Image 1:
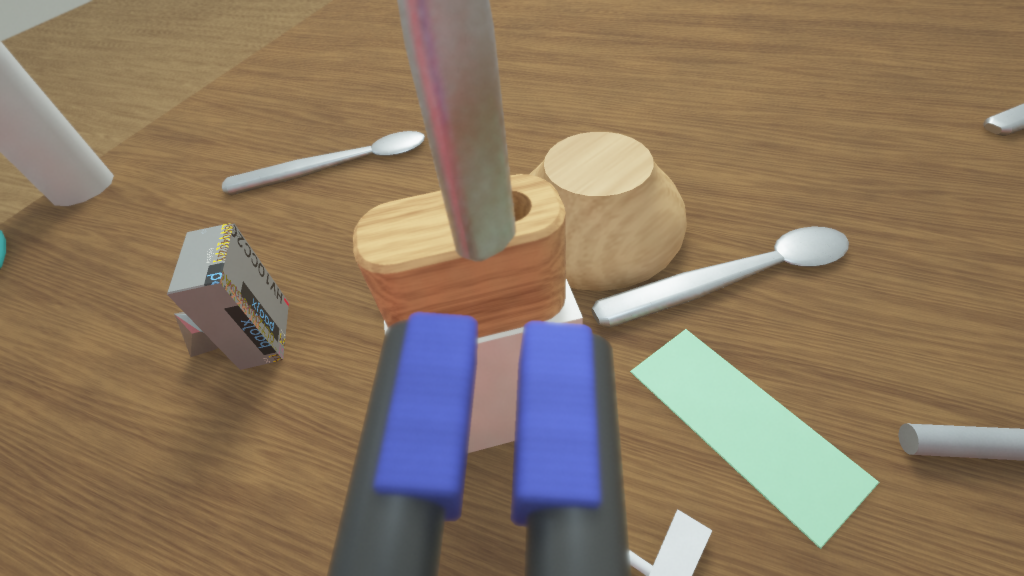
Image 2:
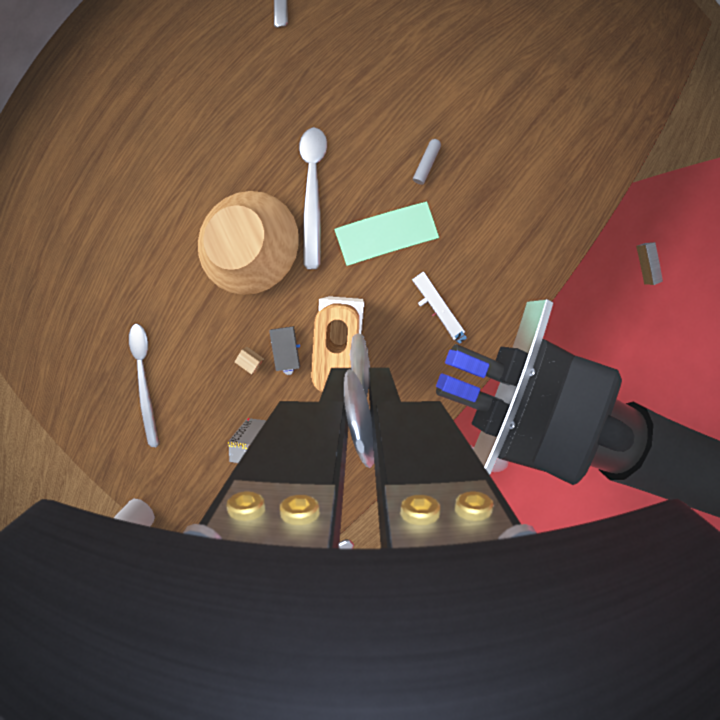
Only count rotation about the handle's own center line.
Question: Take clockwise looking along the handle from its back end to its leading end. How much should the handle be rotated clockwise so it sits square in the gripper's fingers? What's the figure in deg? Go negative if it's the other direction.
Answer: 15

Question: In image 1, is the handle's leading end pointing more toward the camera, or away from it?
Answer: away
